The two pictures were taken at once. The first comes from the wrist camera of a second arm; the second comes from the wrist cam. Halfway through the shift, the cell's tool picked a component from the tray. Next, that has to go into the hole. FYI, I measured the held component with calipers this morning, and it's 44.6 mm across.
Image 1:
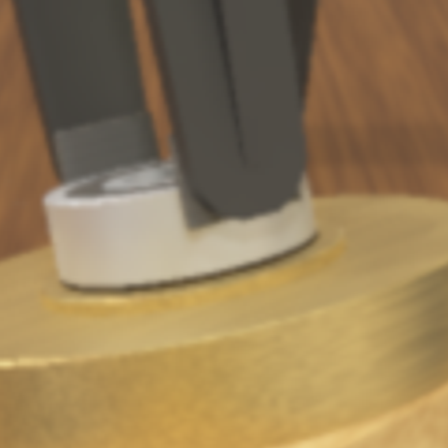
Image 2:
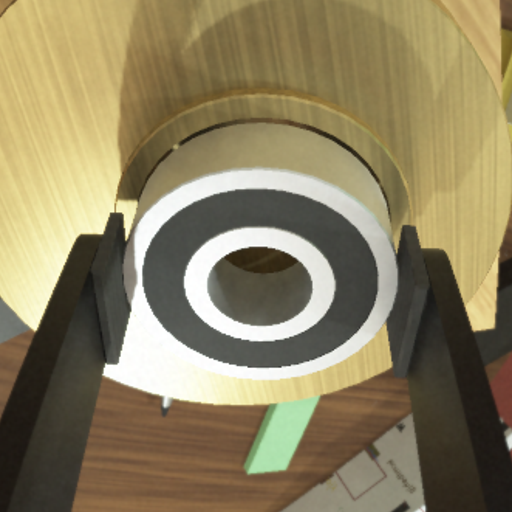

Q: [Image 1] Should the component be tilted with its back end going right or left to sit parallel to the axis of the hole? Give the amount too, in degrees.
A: 0°

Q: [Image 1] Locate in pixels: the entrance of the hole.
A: [188, 255]

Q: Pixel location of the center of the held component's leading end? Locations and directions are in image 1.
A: [186, 250]

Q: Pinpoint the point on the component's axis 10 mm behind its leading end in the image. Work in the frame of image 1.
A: [175, 193]

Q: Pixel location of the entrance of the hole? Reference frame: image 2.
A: [262, 232]

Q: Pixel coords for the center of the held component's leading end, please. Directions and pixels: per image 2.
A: [262, 236]

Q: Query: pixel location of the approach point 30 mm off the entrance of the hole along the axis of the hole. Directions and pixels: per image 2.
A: [257, 359]

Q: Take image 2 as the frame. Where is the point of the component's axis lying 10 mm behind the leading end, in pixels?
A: [260, 273]

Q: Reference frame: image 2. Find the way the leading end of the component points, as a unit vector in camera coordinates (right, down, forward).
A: [0.04, -0.54, 0.84]

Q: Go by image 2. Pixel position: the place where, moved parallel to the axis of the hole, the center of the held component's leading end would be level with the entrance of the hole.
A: [262, 232]

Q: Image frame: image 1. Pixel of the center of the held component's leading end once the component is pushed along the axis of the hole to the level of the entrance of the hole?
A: [187, 255]

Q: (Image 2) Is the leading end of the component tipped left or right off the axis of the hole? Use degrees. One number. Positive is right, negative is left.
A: 0
